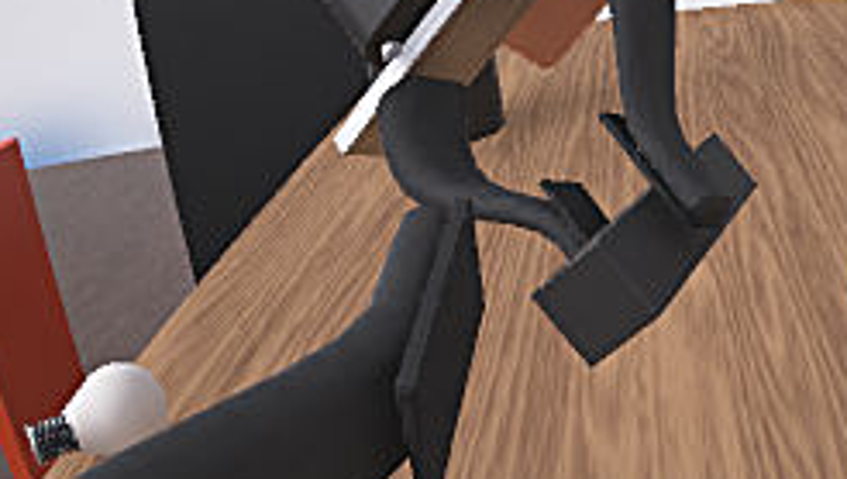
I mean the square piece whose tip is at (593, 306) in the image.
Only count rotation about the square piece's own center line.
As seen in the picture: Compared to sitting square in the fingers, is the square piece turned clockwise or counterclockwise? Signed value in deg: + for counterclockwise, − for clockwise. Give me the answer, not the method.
-7

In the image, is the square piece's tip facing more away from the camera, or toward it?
toward
